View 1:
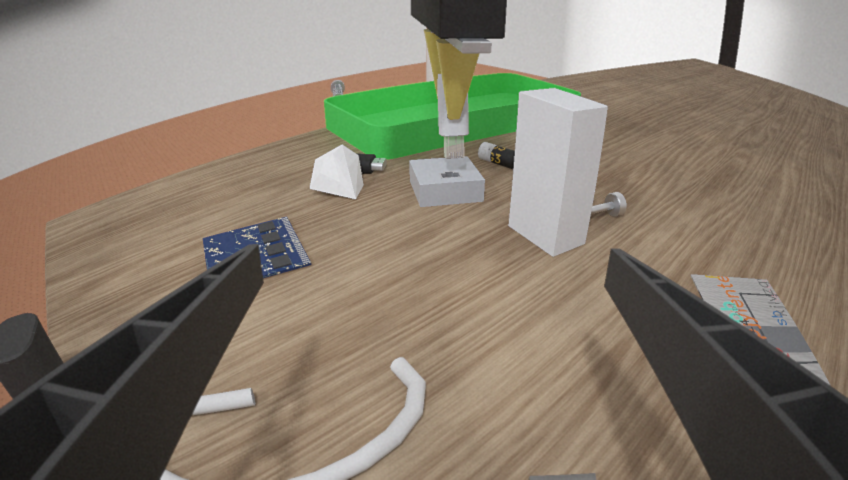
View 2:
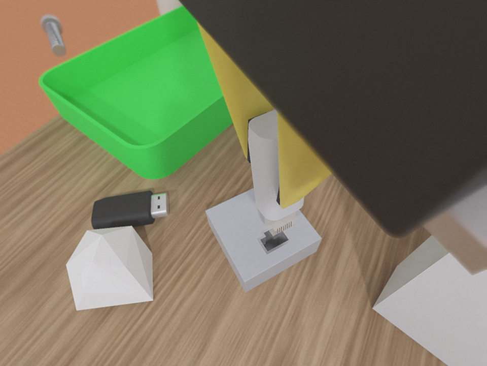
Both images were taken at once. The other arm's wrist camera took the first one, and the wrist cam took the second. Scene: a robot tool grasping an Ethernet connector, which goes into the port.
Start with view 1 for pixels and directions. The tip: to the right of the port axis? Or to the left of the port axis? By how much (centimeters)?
right, 0.22 cm

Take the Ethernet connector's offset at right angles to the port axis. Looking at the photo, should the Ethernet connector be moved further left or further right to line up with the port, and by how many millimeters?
Further left, 2.2 mm

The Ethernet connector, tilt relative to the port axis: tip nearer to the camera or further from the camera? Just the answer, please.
nearer

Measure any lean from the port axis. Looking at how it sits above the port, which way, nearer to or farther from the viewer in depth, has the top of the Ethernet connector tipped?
Away from the viewer

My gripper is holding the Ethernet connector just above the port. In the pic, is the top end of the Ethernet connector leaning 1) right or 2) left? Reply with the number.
2

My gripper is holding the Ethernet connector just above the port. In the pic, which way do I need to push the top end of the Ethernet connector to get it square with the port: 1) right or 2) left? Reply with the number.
1
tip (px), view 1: [454, 157]
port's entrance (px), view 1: [450, 175]
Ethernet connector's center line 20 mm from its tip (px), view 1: [453, 126]
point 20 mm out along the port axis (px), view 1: [451, 146]
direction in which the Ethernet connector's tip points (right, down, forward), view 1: [0.04, 0.92, 0.39]
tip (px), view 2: [280, 225]
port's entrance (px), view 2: [274, 239]
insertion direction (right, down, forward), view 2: [0.03, 0.60, 0.80]
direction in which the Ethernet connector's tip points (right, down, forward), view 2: [0.11, 0.70, 0.71]
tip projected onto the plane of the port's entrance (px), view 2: [278, 237]
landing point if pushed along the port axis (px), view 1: [453, 174]
